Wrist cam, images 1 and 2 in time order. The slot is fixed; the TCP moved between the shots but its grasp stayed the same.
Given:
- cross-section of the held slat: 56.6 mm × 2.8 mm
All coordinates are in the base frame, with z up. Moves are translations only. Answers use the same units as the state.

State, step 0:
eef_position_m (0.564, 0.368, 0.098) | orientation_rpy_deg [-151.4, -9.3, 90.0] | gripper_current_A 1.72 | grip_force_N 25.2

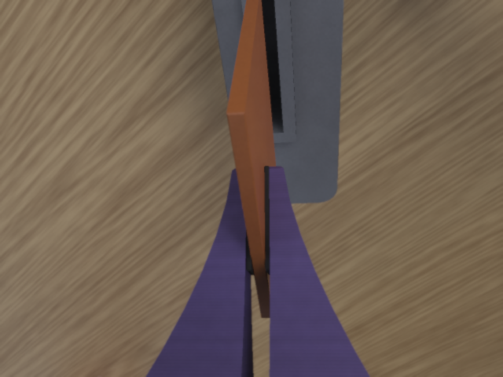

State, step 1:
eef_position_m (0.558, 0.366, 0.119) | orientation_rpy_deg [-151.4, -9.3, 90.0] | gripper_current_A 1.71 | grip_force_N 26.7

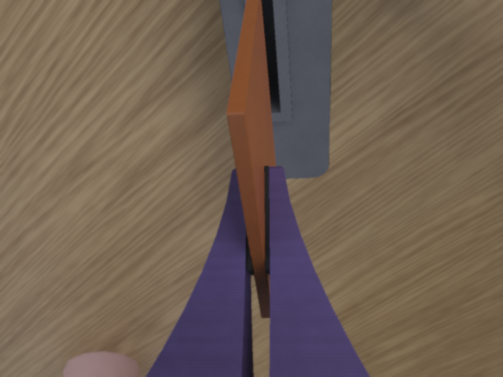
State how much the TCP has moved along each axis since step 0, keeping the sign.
(-0.006, -0.002, 0.021)

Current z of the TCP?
0.119

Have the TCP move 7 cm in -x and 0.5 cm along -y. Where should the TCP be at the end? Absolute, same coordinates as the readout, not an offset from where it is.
(0.488, 0.361, 0.119)
